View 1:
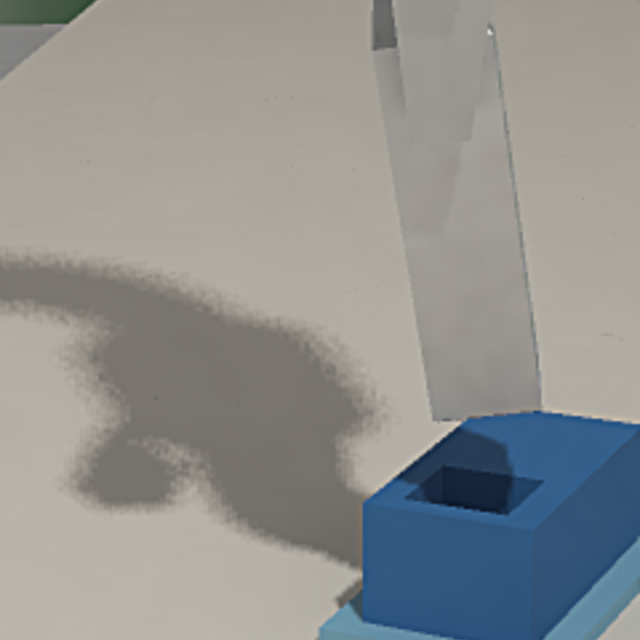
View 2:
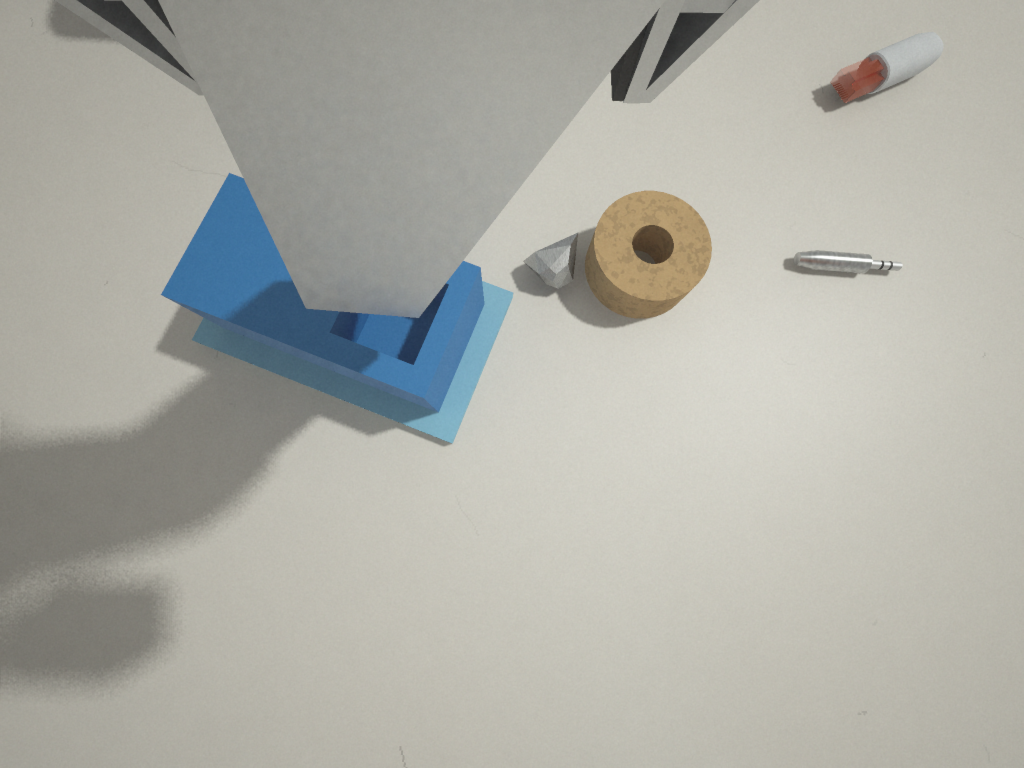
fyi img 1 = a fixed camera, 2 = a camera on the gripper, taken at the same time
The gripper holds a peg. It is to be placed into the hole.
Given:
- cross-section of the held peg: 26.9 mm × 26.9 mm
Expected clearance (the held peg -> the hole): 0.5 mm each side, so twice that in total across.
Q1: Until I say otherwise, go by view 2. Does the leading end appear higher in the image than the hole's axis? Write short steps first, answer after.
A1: Leading end at [366, 261], hole at [390, 308]
Gap along the axis ≈ 27.9 mm
Pushed straight in, it lands at [391, 300]
Its miss has a component of 7.4 px up in the image
Scale that way ≈ 3.08 px/mm
Offset = 7.4 / 3.08 = 2.4 mm
=> yes

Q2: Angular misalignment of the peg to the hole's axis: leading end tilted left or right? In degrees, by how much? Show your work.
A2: Leading end at [366, 261]
50 mm back along its center line: [375, 171]
If it were straight, that would be at [275, 118]
The difference has a component of 97.4 px right
At about 6.57 px/mm, that's 97.4 / 6.57 = 14.8 mm
Its tail end leans asin(14.8 / 50) = 17° that way, so its leading end points left
=> 17° left

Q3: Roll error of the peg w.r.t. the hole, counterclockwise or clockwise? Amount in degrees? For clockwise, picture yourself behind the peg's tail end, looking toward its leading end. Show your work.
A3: Across its leading end, its midline runs from [314, 255] to [415, 267]
Matched to the hole, that would run from [318, 238] to [411, 283]
So it's rolled about 21° counterclockwise
=> 21° counterclockwise

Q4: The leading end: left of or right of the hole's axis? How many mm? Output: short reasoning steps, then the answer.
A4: Leading end at [366, 261], hole at [390, 308]
Gap along the axis ≈ 27.9 mm
Pushed straight in, it lands at [391, 300]
Its miss has a component of 0.9 px right
Scale that way ≈ 3.25 px/mm
Offset = 0.9 / 3.25 = 0.3 mm
=> 0.3 mm right

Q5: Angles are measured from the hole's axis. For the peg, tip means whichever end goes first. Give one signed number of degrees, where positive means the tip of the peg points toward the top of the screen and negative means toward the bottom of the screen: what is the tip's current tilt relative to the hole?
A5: 8

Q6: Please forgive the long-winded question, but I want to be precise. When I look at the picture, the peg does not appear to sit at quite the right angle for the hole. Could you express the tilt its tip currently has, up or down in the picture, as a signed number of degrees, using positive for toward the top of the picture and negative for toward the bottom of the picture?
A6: +8°
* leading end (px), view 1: [486, 388]
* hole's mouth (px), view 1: [474, 489]
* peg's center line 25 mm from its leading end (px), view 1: [474, 308]
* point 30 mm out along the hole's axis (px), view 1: [476, 380]
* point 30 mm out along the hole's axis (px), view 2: [362, 267]
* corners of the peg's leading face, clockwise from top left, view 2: [316, 206], [417, 221], [413, 313], [312, 305]
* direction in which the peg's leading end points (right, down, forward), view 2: [-0.31, 0.04, 0.95]
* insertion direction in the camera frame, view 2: [-0.02, 0.19, 0.98]
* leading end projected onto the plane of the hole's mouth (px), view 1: [484, 490]
